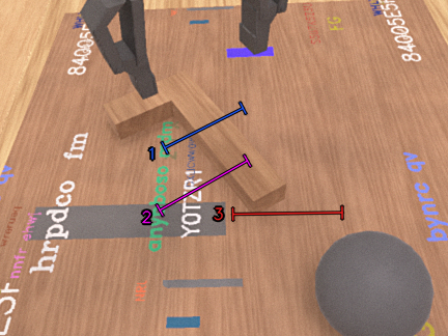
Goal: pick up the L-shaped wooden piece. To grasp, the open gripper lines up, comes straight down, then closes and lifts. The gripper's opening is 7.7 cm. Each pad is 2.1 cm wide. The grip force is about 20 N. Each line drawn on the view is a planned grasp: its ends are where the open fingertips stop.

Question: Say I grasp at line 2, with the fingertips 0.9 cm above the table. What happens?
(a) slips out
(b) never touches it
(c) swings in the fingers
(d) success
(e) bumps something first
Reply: e
